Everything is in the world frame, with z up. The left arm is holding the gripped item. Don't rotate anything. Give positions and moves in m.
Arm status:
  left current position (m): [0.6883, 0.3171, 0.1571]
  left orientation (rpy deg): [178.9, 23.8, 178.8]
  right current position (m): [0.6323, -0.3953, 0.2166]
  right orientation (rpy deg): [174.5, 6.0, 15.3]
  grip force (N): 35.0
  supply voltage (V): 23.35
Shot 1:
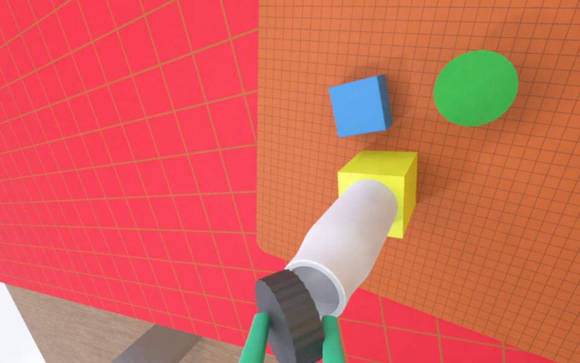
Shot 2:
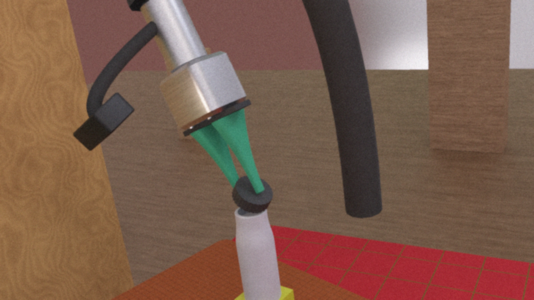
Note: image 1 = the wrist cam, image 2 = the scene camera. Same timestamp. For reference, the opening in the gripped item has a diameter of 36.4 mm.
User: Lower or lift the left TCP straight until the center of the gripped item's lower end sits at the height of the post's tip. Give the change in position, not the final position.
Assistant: [0.0000, 0.0000, -0.0130]
